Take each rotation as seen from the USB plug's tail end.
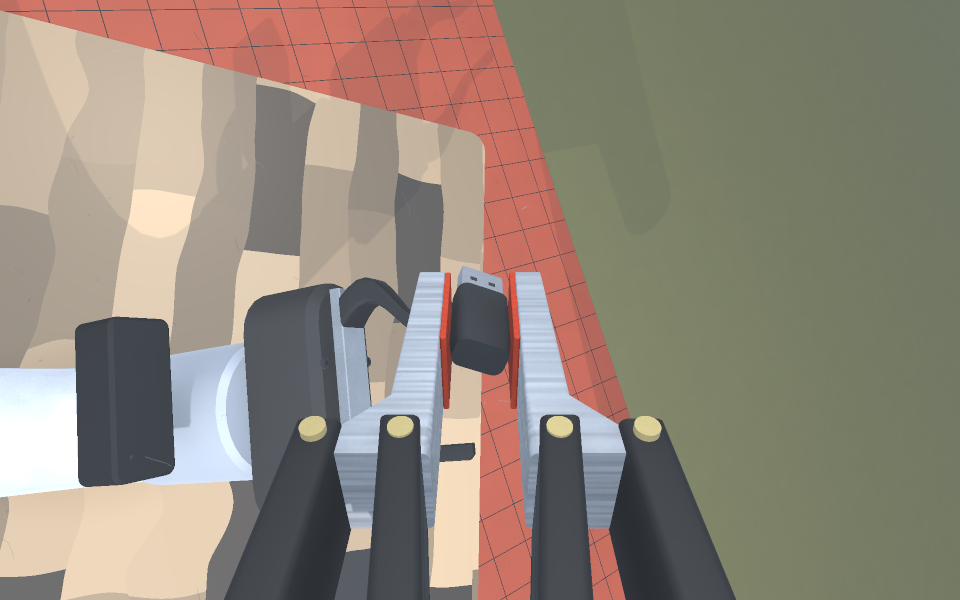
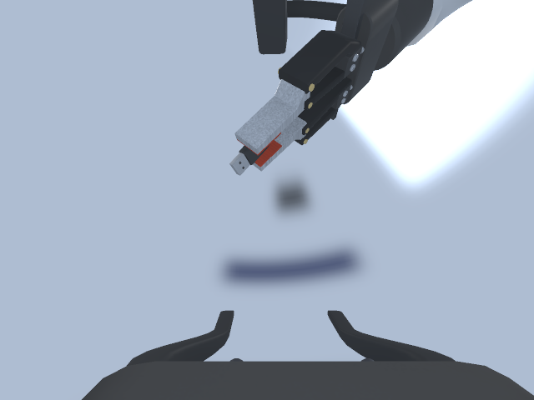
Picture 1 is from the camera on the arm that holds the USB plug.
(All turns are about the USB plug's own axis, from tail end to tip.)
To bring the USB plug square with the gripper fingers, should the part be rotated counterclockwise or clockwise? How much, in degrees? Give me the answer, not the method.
counterclockwise, 21 deg
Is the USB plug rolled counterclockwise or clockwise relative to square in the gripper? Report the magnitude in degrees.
clockwise, 21 deg
